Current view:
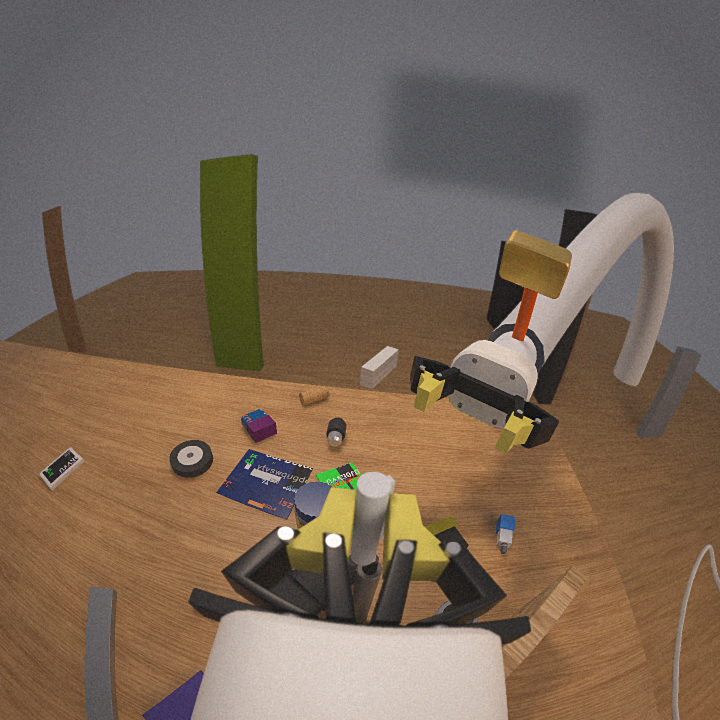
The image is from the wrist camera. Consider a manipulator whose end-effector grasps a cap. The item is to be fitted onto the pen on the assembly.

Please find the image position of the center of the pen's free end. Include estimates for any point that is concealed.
(373, 551)
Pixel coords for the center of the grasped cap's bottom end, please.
(362, 555)
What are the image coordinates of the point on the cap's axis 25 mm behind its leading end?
(367, 528)
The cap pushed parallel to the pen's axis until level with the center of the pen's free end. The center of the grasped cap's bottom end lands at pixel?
(362, 557)
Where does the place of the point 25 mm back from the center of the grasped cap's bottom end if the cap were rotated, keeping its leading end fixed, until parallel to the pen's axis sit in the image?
(367, 528)
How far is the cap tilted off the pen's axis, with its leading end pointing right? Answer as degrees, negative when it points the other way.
0
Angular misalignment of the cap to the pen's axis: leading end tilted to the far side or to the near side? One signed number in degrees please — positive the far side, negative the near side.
0
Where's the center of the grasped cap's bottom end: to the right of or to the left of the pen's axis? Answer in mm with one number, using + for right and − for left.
-4.5
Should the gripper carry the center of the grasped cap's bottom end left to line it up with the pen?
no
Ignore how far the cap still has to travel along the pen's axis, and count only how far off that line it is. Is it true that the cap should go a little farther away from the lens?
Yes
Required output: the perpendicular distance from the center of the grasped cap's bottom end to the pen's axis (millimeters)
6.2
